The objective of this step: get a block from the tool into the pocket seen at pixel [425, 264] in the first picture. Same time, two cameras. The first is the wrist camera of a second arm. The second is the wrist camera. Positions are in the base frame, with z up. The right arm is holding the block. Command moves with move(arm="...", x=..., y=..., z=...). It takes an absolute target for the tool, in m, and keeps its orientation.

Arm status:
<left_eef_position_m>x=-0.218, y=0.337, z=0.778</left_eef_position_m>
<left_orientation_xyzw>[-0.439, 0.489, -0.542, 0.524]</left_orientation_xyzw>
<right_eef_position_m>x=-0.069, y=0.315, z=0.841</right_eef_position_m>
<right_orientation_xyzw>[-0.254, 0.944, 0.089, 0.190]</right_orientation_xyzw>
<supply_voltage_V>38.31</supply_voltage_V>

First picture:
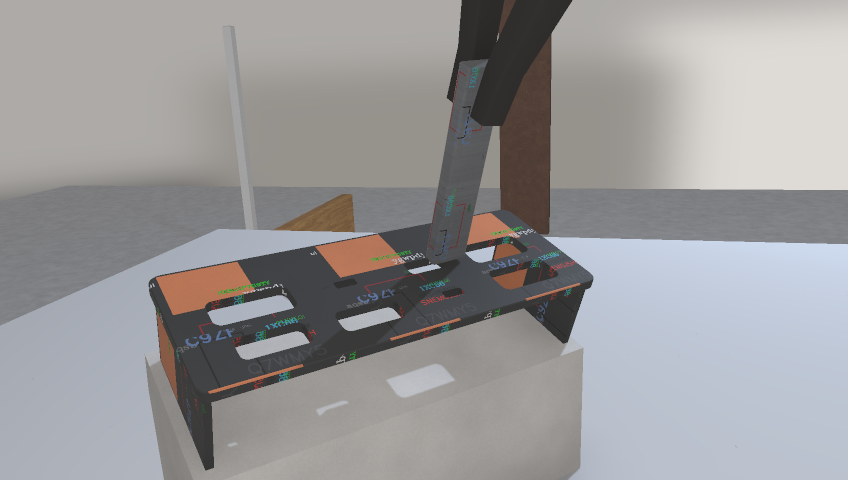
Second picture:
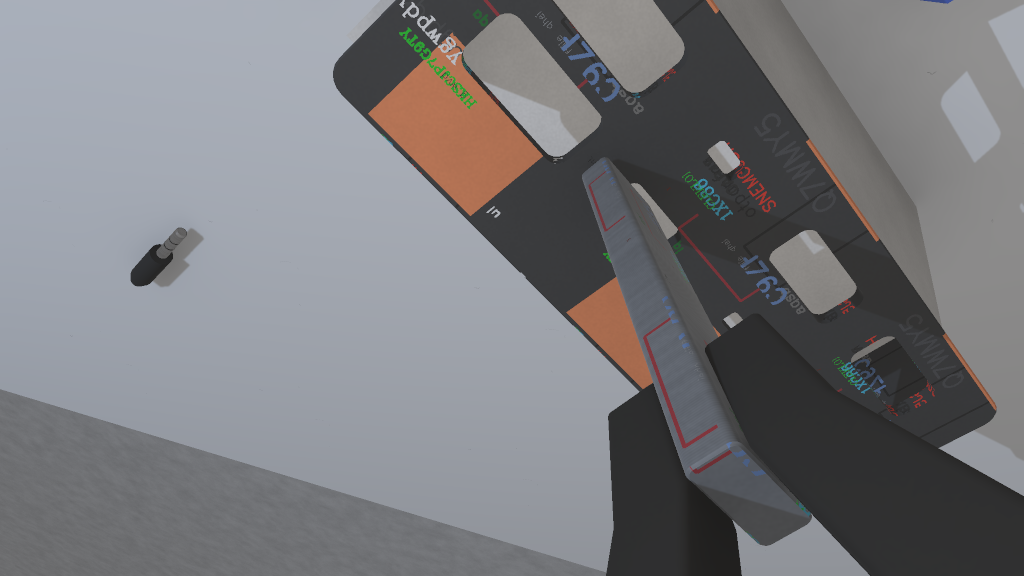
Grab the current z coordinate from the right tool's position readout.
0.841 m
